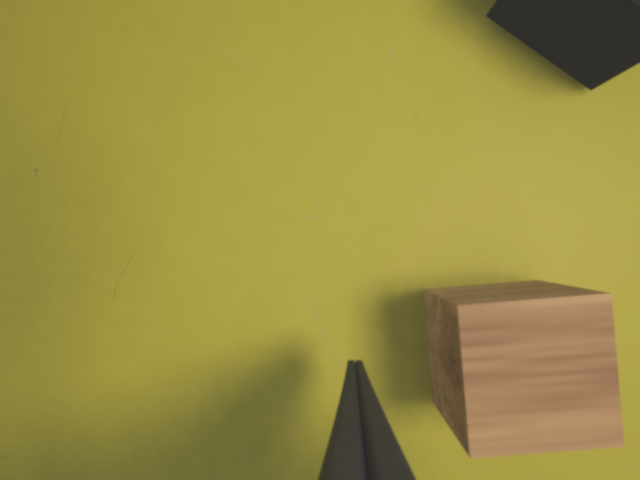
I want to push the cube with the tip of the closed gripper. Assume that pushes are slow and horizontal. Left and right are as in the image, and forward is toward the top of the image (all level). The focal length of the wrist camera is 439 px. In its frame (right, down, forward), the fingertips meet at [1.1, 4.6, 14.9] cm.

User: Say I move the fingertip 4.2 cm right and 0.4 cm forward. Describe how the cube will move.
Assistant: It slides along with almost no turn.

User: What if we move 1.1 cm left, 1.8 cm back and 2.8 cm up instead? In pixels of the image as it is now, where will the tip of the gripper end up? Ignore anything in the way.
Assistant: [319, 473]

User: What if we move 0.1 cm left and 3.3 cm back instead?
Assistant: [350, 475]

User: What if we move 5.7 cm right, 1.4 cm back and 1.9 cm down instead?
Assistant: [499, 397]

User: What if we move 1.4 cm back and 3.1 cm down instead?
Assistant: [348, 388]

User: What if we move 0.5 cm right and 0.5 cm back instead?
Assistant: [369, 393]
